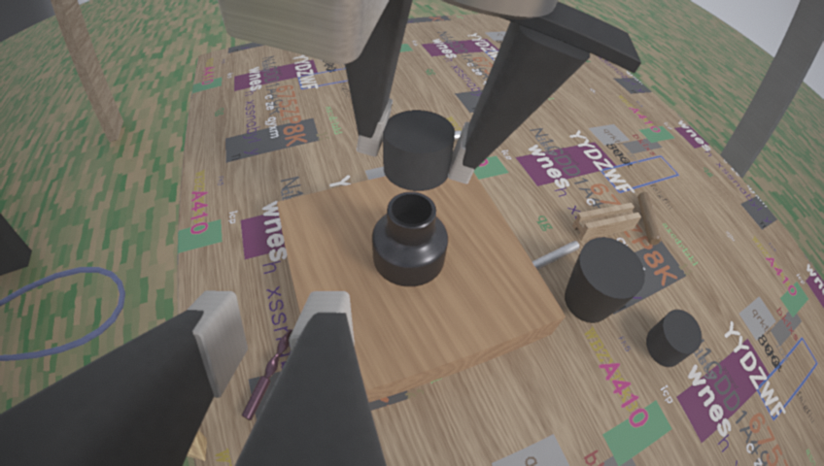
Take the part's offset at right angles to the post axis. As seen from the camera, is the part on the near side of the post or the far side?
far
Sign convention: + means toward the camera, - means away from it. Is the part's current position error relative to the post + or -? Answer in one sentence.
The error is -.
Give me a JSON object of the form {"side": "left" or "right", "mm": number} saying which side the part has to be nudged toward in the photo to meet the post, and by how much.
{"side": "left", "mm": 1}
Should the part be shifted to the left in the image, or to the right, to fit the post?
It should be shifted to the left.
